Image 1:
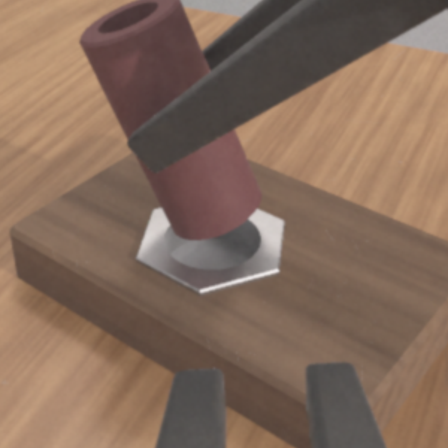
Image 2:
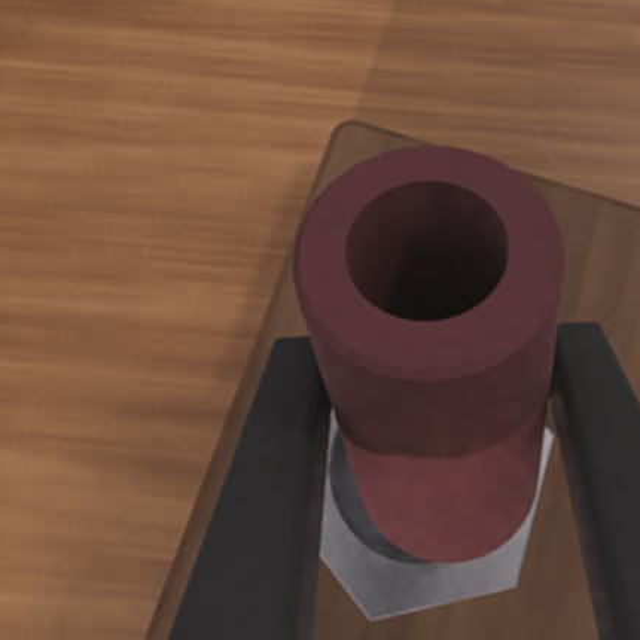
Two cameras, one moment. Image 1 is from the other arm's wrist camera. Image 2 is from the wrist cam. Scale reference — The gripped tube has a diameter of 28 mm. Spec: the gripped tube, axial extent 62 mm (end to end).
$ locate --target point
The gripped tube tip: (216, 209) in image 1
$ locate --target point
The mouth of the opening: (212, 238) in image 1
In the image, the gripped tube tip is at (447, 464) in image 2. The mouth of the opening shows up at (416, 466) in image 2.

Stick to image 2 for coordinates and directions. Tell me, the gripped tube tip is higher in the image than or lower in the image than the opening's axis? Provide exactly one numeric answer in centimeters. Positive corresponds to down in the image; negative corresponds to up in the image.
-0.1
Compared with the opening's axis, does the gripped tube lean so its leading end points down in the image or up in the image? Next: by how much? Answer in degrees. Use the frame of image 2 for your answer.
Down, 21 degrees
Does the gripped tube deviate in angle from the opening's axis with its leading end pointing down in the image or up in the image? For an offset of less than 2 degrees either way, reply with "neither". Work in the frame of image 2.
Down
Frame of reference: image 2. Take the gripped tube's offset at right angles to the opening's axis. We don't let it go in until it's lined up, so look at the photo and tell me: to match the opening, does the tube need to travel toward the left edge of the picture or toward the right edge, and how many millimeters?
Toward the left edge, 5 mm
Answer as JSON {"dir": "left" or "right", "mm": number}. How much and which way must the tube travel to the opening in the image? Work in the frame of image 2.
{"dir": "left", "mm": 5}
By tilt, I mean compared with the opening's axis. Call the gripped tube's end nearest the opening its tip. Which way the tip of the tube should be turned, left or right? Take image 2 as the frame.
It should be turned to the left.
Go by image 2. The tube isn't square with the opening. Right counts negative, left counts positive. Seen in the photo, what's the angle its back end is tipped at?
4°
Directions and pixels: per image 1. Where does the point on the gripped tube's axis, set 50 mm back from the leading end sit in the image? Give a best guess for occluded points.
(147, 58)
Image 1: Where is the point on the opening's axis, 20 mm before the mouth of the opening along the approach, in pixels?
(212, 180)
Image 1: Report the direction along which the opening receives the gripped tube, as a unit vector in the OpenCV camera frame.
[-0.01, 0.84, 0.54]
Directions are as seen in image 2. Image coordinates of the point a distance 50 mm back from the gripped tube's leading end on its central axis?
(431, 304)
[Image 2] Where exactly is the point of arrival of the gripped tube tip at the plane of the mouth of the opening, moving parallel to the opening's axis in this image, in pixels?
(445, 463)
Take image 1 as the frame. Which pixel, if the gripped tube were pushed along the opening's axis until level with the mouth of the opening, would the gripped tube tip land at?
(216, 228)
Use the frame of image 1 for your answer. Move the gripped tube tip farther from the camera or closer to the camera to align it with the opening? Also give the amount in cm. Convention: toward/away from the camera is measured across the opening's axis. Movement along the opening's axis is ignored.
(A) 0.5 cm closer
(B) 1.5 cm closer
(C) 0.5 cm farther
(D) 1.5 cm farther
A
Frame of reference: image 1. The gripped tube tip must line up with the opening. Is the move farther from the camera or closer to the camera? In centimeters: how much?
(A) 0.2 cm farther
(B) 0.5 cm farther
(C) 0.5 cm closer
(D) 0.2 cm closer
C
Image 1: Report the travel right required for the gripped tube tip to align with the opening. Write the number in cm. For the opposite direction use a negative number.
-0.1
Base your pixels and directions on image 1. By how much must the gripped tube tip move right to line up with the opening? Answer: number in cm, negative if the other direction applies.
-0.1
